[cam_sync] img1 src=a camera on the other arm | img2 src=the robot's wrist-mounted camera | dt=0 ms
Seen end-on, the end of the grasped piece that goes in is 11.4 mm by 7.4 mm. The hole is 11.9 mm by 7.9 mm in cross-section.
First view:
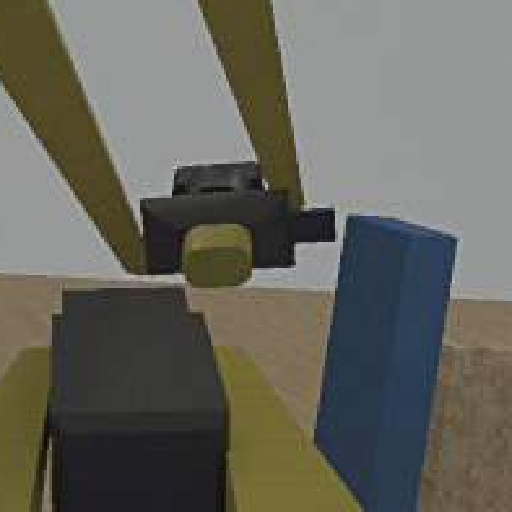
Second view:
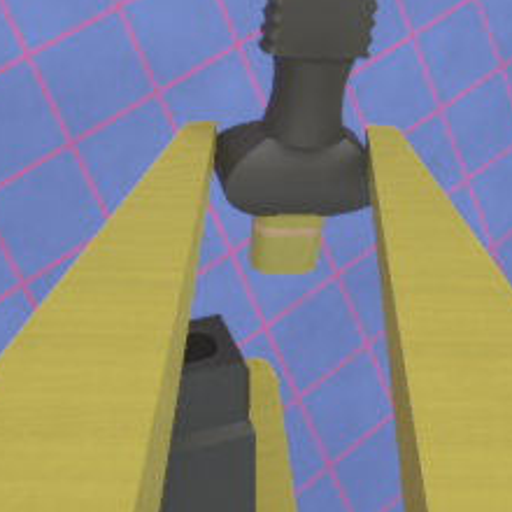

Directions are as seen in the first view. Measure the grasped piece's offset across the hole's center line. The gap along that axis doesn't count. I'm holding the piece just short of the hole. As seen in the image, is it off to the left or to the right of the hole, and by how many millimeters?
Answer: To the right, 16.5 mm

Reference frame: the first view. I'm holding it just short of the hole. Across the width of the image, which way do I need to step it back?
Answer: To the left.

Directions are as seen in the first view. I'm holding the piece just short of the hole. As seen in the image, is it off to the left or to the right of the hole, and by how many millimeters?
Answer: To the right, 16.5 mm

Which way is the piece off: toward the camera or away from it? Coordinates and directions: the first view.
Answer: Toward the camera, 0.8 mm.

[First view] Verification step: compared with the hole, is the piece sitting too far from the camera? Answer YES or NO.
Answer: NO

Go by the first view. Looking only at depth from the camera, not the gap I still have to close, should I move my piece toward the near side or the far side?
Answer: Toward the far side.

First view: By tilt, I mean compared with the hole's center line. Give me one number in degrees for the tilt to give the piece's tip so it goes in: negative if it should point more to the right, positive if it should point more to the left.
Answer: -7°

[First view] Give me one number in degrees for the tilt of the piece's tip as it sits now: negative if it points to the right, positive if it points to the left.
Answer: +7°
